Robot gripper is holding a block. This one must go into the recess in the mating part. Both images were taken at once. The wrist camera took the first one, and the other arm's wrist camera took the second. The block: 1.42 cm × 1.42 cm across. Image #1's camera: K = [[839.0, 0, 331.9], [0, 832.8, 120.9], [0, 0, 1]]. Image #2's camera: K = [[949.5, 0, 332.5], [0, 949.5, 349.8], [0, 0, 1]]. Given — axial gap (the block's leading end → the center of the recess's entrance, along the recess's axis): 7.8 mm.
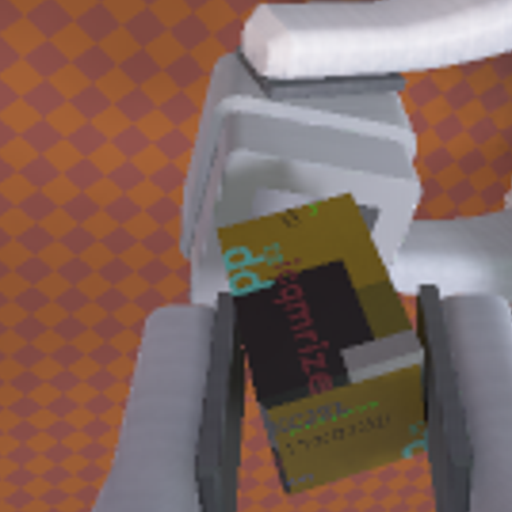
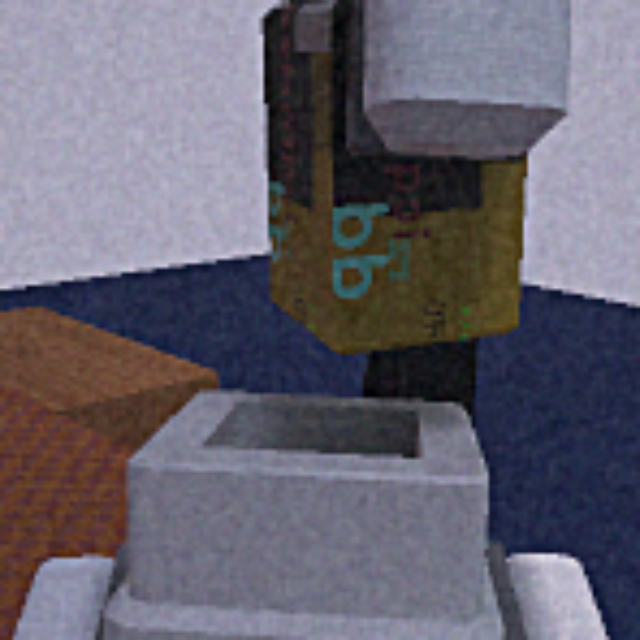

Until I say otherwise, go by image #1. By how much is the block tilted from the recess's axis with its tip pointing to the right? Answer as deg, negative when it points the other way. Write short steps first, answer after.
Tip at (293, 254)
20 mm back along its center line: (344, 406)
If it were straight, that would be at (311, 398)
The difference has a component of 31.7 px to the right
At about 11.41 px/mm, that's 31.7 / 11.41 = 2.8 mm
Its tail end leans asin(2.8 / 20) = 8° that way, so its tip points to the left
=> -8
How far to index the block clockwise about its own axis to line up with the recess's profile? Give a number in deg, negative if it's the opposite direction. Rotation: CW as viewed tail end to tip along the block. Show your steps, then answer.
Across its tip, its midline runs from (235, 271) to (351, 238)
Matched to the recess, that would run from (235, 252) to (348, 257)
So it's rolled about 25° anticlockwise
=> 25
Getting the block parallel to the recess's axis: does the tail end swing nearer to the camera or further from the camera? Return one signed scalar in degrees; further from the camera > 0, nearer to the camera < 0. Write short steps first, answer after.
If it were straight, the block would be seen about 39° from end-on
It's seen about 45° from end-on
Its tail end leans 45 - 39 = 6° further from the camera, so its tip points nearer to the camera
=> -6
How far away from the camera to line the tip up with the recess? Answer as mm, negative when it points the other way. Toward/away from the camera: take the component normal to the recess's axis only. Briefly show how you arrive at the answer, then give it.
Image #1: tip at (293, 254), recess at (303, 248)
Image #2: tip at (388, 320), recess at (319, 426)
Let g be the gap along the axis, d the offset away from image #1's camera, and s the offset to the right in image #1
s ≈ -1.2 mm
In image #1 it looks 0.6 mm out along the axis: 0.62 g + 0.78 d + 0.01 s = 0.6
In image #2 it looks 8.2 mm out along the axis: 0.97 g - 0.07 d - 0.22 s = 8.2
Solving: g = 7.8 mm, d = -5.4 mm
=> 5.4
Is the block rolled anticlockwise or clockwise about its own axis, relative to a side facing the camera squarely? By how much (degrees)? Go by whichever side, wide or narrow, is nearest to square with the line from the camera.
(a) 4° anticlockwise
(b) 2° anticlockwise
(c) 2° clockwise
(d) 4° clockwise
d
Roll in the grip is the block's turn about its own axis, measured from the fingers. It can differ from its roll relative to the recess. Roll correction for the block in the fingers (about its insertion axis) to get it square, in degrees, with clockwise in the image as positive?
6°
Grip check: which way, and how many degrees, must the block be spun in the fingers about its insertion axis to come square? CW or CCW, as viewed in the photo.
CW 6°
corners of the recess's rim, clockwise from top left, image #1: (257, 186), (381, 208), (345, 303), (228, 286)
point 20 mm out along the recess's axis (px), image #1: (321, 374)
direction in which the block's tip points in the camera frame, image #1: [-0.26, -0.55, 0.80]
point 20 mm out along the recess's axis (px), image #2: (329, 154)
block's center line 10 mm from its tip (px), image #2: (389, 189)
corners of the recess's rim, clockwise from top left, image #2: (237, 401), (417, 410), (422, 458), (201, 446)
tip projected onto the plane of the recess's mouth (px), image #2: (383, 420)
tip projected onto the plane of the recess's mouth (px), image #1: (288, 212)
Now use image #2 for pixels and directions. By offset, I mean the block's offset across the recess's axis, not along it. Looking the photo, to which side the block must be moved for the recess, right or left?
Left
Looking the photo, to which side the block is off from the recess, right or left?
Right
